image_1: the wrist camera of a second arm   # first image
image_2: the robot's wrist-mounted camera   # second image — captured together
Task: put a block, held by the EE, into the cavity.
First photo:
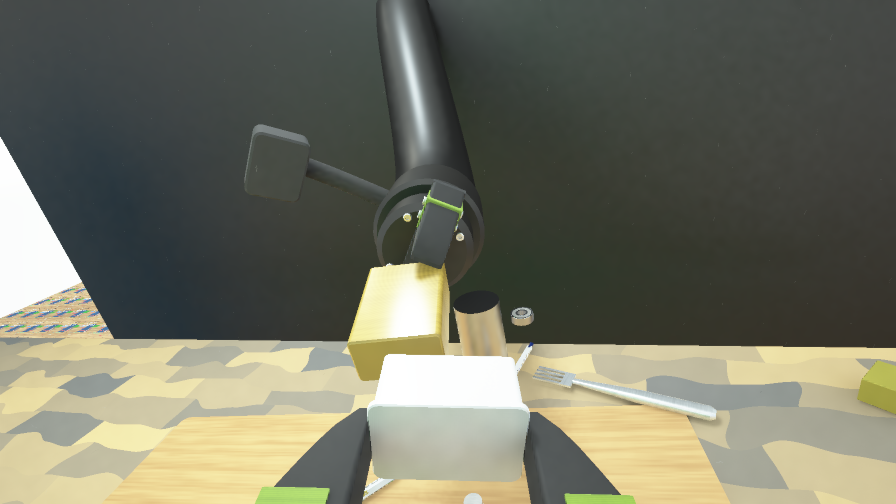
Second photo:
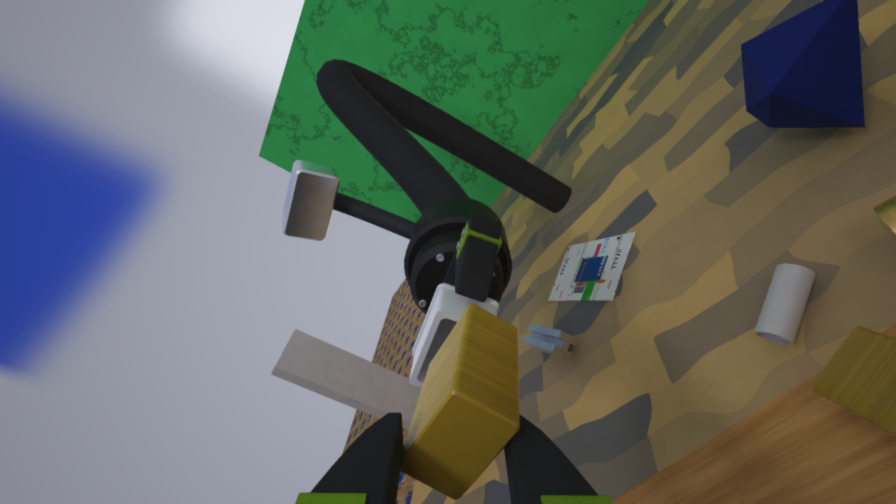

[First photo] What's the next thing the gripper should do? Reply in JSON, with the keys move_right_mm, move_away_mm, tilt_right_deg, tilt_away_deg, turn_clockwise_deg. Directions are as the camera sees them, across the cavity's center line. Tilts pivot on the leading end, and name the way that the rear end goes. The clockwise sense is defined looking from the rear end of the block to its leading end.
{"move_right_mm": 20.1, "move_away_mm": -3.9, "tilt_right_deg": 1, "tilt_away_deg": 6, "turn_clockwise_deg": -9}
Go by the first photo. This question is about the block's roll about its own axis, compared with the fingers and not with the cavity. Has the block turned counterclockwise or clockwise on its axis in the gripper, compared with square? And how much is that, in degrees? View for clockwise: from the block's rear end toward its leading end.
clockwise, 29°
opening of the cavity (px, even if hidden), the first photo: x=448, y=388
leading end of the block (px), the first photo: x=398, y=359
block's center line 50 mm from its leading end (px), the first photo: x=410, y=285
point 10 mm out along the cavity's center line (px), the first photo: x=449, y=369
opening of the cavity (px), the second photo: x=452, y=357
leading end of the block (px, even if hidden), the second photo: x=472, y=348
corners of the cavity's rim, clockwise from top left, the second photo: x=441, y=316, x=491, y=333, x=462, y=395, x=415, y=380
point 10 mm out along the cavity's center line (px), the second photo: x=451, y=371
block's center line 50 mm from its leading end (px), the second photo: x=456, y=442
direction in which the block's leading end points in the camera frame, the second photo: [0.15, -0.36, 0.92]
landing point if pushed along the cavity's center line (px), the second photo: x=471, y=325
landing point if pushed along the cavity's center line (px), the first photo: x=392, y=391
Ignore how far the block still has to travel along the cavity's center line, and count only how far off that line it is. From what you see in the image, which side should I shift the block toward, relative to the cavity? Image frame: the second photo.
The left
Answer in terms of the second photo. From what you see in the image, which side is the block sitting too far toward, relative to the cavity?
The right
